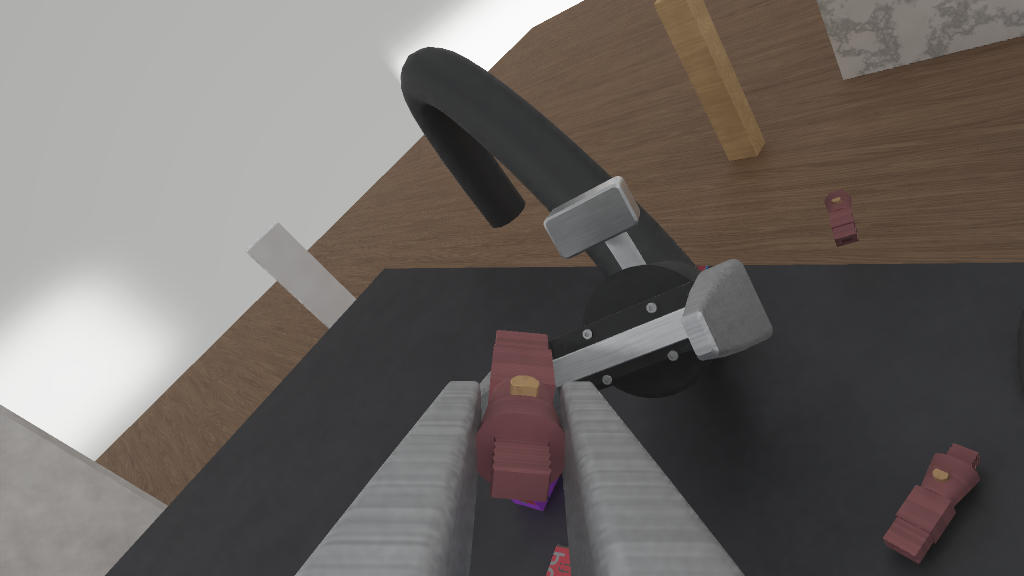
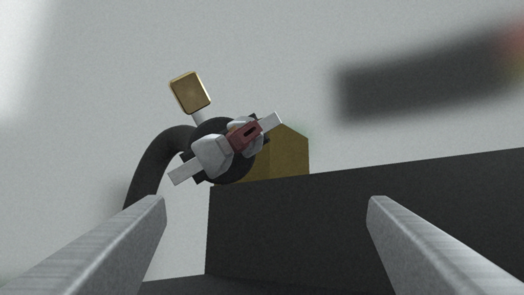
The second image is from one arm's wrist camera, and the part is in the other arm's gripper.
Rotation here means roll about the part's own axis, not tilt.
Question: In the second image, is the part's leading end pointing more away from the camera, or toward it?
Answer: toward

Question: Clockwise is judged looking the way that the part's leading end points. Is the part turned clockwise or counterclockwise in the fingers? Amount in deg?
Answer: clockwise, 5 deg
